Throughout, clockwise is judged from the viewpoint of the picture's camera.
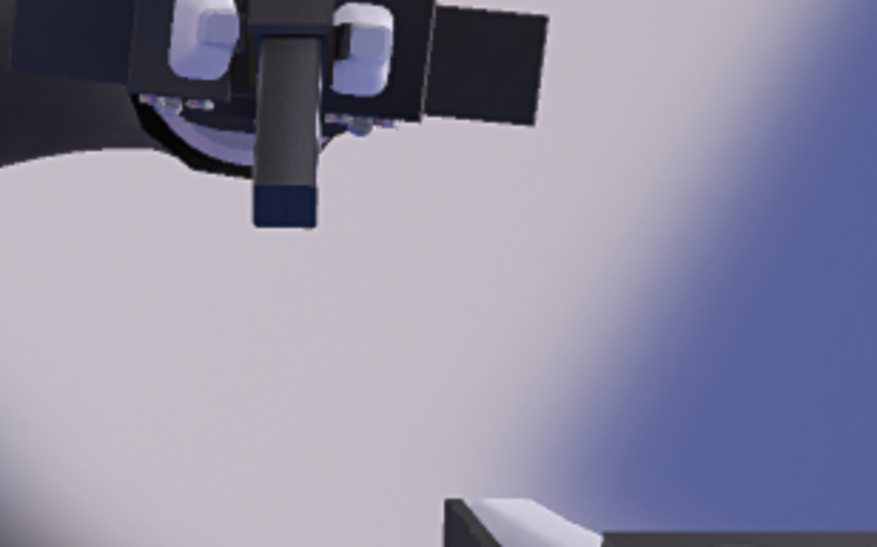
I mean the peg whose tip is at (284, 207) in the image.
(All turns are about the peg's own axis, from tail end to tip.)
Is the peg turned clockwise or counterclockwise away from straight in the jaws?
Counterclockwise
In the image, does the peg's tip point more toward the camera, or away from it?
Toward
